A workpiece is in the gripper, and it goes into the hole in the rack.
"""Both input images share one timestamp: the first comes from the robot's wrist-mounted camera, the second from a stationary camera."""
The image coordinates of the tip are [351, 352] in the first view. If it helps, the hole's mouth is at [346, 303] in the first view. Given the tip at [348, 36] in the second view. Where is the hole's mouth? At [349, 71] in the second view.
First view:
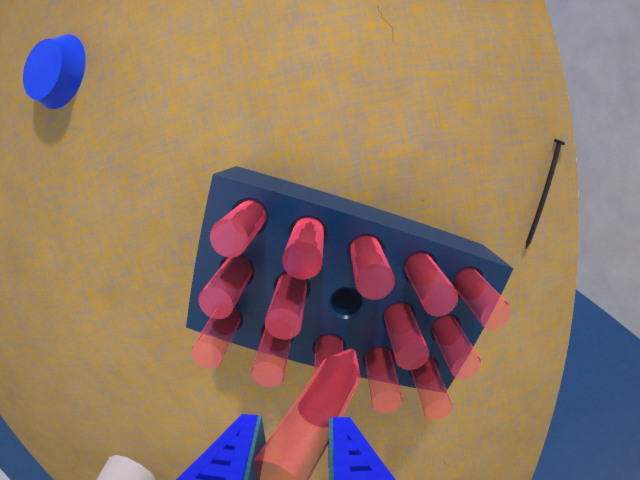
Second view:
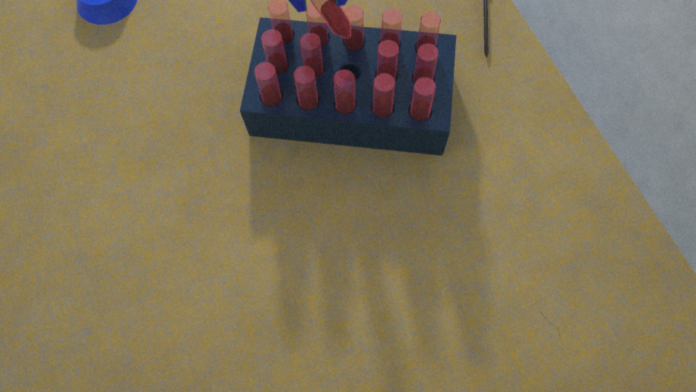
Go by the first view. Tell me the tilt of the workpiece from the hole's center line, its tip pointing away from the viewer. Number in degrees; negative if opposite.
3.2
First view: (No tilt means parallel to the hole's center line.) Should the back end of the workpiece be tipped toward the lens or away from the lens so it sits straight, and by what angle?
Away from the lens, 3.2°
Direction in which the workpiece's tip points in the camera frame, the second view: [0.36, 0.30, 0.88]
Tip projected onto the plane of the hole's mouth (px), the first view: [346, 301]
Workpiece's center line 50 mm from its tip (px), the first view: [292, 453]
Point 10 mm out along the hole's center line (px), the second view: [349, 63]
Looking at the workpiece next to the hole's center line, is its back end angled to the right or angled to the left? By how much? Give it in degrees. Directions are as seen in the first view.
Left, 20.2°
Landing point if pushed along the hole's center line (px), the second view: [349, 70]
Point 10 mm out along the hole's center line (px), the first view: [347, 313]
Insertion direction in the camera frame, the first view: [0.03, -0.30, 0.95]
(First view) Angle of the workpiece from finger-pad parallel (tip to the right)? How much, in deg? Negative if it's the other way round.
21.0
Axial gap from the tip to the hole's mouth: 40.7 mm
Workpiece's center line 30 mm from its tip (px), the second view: [331, 11]
